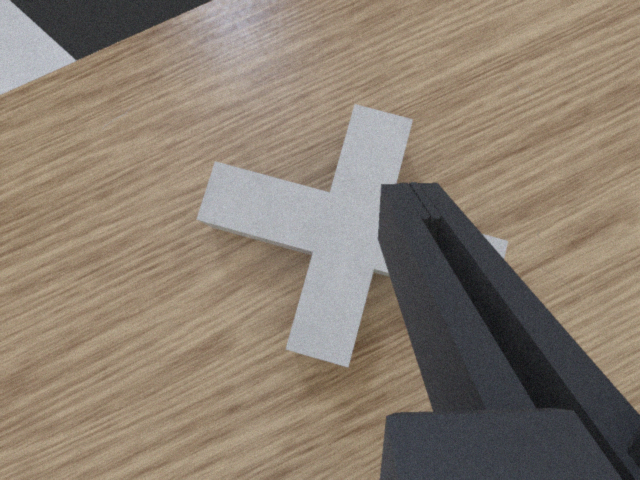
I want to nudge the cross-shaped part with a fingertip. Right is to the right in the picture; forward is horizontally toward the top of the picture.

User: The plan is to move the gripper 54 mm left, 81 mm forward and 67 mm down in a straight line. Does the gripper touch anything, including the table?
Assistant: No
